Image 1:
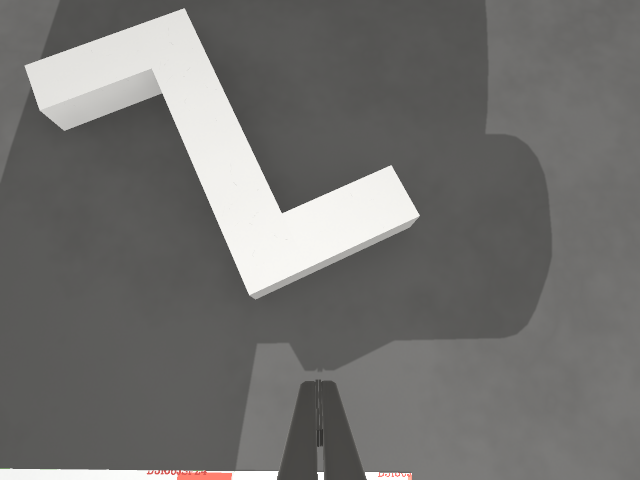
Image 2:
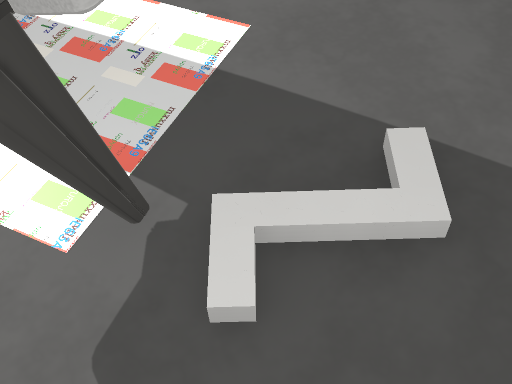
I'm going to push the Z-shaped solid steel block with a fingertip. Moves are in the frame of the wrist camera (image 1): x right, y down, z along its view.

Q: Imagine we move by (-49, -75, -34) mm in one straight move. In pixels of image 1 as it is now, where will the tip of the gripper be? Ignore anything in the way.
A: (105, 119)

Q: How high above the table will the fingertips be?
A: 59 mm

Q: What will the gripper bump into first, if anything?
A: Nothing

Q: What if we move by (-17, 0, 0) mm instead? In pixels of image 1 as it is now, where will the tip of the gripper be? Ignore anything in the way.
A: (263, 387)
